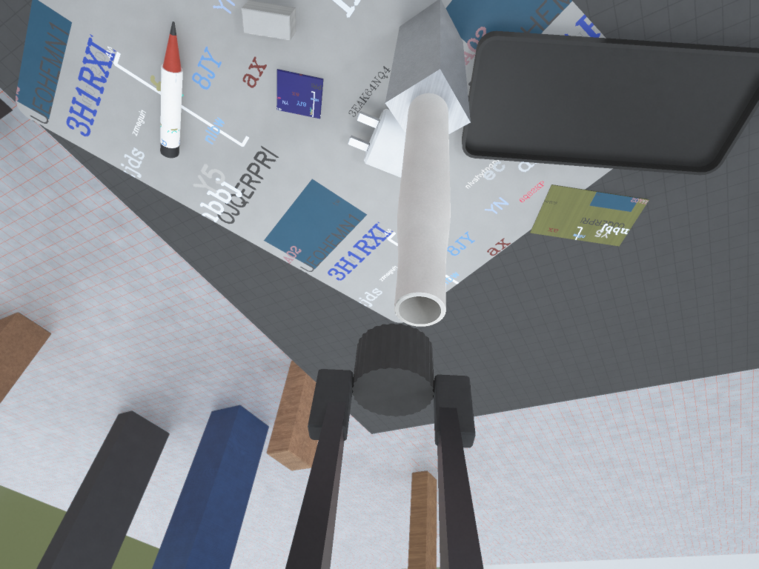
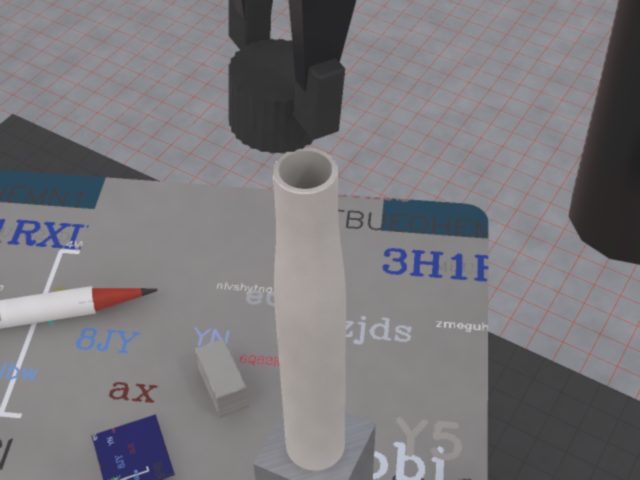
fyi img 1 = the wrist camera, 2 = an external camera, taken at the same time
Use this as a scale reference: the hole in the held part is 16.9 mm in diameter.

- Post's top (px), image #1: [419, 310]
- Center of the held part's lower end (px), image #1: [394, 349]
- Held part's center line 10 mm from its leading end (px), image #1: [393, 376]
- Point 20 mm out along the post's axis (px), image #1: [417, 364]
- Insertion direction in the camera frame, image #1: [0.08, -0.71, 0.70]
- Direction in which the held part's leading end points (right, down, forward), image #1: [0.05, -0.66, 0.75]
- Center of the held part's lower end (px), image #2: [275, 121]
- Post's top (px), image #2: [305, 169]
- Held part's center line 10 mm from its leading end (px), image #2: [277, 89]
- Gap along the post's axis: 13 mm
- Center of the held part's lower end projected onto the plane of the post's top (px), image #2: [278, 158]
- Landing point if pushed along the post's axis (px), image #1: [397, 317]
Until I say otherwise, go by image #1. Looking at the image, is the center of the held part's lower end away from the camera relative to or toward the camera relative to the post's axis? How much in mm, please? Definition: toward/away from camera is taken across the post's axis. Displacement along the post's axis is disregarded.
4 mm away
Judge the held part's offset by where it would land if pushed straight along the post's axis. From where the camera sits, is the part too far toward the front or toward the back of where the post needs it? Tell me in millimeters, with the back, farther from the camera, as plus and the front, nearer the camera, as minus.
+4 mm
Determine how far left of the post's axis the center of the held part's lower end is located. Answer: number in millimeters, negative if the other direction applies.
+7
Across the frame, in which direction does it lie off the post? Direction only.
left
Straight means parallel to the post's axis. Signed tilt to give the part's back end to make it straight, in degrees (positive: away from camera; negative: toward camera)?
+4°
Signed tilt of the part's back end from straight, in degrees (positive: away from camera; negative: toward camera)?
-4°
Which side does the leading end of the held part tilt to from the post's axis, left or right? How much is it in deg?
2° left
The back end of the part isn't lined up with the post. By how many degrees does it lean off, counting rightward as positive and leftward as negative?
+2°
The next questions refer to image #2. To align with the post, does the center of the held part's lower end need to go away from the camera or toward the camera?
Toward
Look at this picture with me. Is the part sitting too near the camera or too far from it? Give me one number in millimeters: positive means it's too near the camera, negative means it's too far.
-4 mm
